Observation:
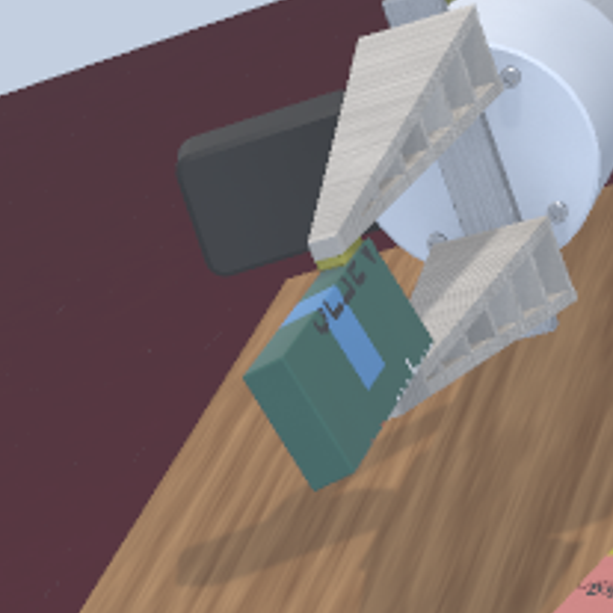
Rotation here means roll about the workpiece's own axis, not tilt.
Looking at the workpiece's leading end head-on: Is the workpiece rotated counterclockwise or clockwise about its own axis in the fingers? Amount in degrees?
12° counterclockwise
